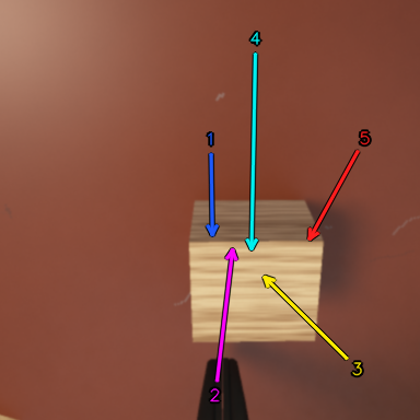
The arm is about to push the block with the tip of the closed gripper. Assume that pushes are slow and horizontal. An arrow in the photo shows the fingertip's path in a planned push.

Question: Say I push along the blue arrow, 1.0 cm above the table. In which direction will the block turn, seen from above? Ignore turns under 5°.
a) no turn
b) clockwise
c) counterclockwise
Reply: c
